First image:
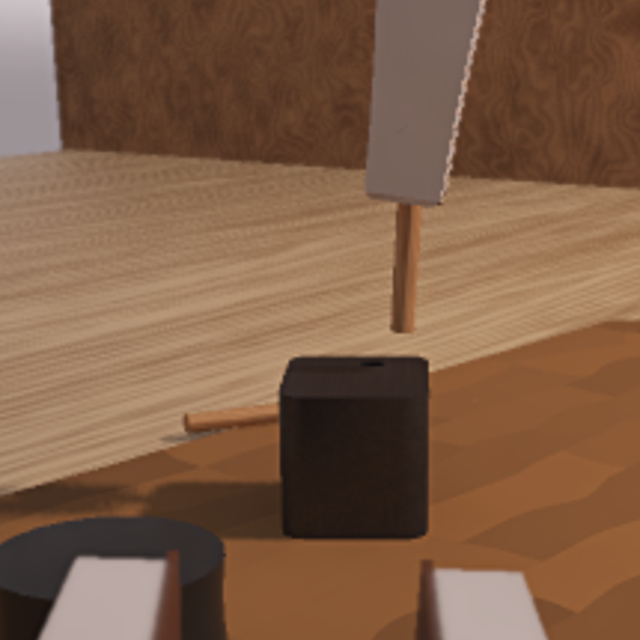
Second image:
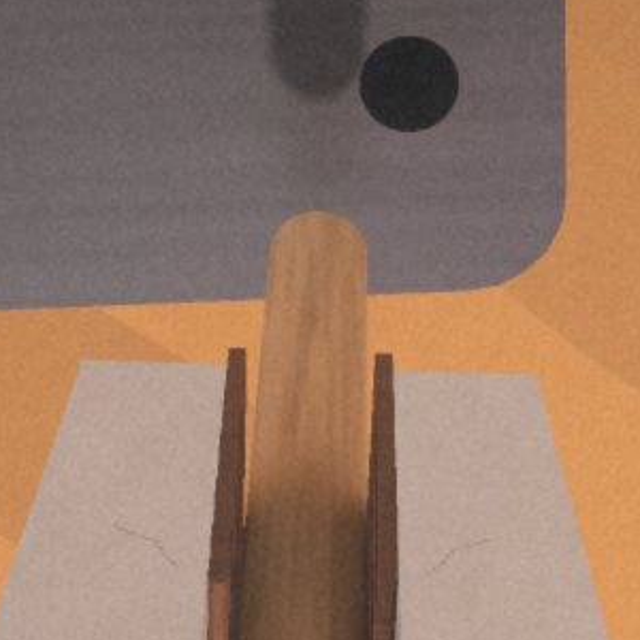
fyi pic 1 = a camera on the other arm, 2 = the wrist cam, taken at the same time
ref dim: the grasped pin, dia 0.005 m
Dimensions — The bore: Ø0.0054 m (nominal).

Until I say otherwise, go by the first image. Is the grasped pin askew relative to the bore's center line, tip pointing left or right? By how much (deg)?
Left, 3 degrees
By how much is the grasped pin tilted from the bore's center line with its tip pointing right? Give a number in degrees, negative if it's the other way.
-3
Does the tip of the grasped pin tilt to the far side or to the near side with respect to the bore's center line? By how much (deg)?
Far side, 1 degree
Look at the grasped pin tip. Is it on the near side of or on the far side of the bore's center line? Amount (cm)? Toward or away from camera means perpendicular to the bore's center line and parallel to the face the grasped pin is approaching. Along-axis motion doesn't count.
Near side, 0.52 cm
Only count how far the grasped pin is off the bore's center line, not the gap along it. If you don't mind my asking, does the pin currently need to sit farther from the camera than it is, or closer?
farther
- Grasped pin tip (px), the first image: (402, 330)
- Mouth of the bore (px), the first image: (372, 363)
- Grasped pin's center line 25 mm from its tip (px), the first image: (409, 209)
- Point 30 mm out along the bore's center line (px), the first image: (371, 221)
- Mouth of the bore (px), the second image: (409, 84)
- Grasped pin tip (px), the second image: (318, 256)
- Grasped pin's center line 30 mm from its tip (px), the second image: (304, 564)
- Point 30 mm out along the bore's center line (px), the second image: (427, 296)
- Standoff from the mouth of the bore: 0.82 cm
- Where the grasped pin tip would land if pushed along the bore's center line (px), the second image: (319, 202)
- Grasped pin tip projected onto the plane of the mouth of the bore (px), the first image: (402, 369)
